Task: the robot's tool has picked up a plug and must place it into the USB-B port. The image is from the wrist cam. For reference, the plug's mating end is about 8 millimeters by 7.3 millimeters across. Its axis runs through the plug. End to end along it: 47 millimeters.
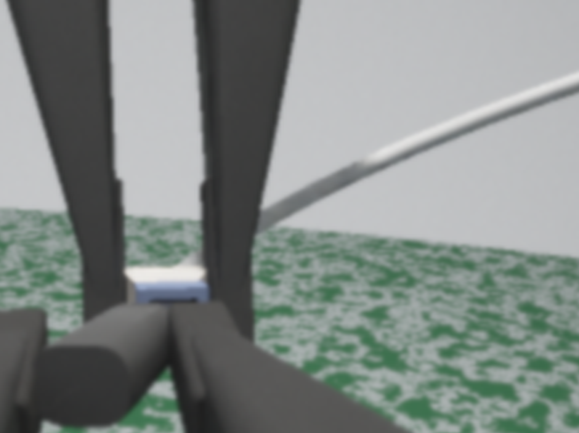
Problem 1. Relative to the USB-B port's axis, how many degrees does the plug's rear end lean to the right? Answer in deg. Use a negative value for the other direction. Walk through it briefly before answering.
Tip at (155, 324)
30 mm back along its center line: (114, 358)
If it were straight, that would be at (170, 358)
The difference has a component of 55.5 px to the left
At about 7.57 px/mm, that's 55.5 / 7.57 = 7.3 mm
Its rear end leans asin(7.3 / 30) = 14° that way, so its tip points to the right
Answer: -14
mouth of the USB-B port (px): (173, 321)

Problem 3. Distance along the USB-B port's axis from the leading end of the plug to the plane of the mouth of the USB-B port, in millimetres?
Hard to tell from nearly end-on: roughly 0 to 12 mm. A look from the side would settle it.
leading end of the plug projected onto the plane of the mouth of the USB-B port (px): (154, 322)
